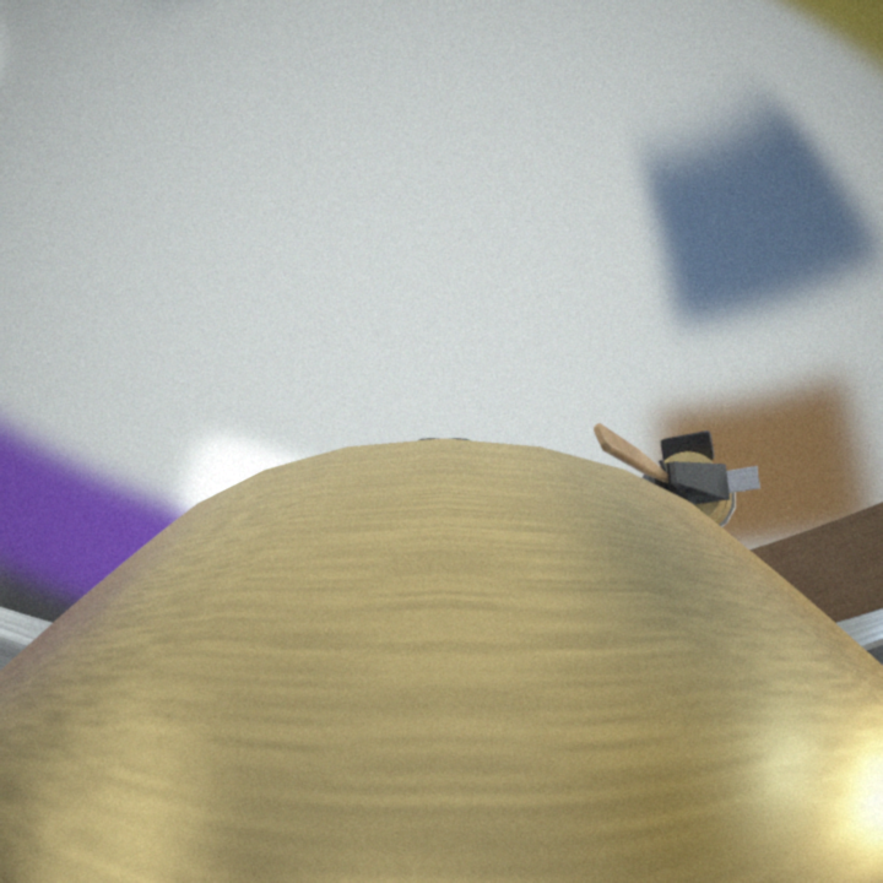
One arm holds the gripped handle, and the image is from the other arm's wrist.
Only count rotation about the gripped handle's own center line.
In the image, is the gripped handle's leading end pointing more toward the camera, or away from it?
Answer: toward
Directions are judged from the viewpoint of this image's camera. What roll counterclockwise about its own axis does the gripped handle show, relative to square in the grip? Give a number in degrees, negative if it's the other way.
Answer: 20
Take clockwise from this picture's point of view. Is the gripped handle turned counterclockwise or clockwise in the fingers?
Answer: counterclockwise
